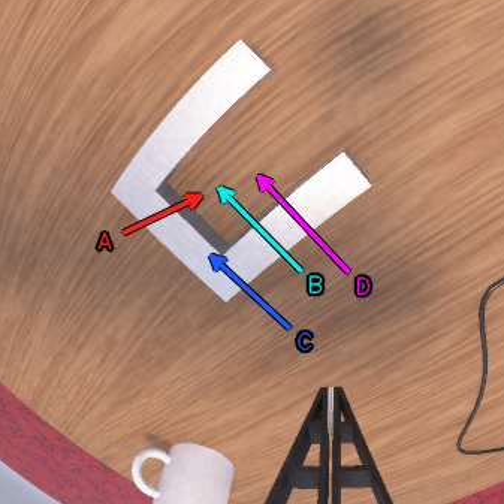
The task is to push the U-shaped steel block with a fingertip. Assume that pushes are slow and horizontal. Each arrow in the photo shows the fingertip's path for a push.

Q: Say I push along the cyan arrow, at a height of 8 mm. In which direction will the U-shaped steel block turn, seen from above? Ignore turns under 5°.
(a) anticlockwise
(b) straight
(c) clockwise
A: b
